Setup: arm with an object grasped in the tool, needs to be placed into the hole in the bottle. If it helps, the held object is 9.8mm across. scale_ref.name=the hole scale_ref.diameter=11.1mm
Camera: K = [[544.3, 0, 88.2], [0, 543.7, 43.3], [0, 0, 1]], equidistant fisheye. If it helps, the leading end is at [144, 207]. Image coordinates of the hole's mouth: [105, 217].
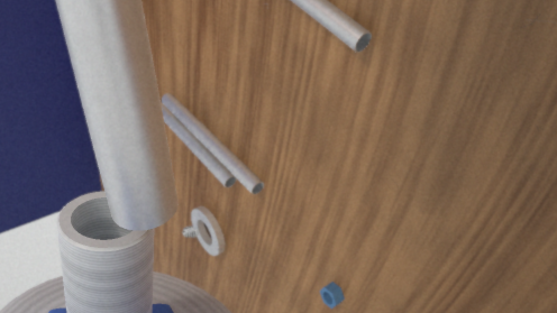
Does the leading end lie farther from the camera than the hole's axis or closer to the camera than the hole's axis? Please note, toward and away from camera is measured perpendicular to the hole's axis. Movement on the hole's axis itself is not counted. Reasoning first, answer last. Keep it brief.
Leading end at [144, 207], hole at [105, 217]
Gap along the axis ≈ 6.5 mm
Pushed straight in, it lands at [144, 241]
Its miss has a component of 24.5 px closer to the camera
Scale that way ≈ 4.05 px/mm
Offset = 24.5 / 4.05 = 6.0 mm
Final answer: Closer

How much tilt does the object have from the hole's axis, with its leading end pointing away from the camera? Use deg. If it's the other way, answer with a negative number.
3

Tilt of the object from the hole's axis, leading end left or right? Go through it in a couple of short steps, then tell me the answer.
Leading end at [144, 207]
20 mm back along its center line: [118, 86]
If it were straight, that would be at [143, 80]
The difference has a component of 26.0 px left
At about 7.97 px/mm, that's 26.0 / 7.97 = 3.3 mm
Its rear end leans asin(3.3 / 20) = 9° that way, so its leading end points right
Final answer: Right
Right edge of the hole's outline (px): [140, 216]
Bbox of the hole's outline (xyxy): [70, 197, 140, 239]
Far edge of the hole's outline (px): [105, 197]
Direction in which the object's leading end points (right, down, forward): [0.22, 0.90, 0.37]
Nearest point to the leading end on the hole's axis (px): [103, 184]
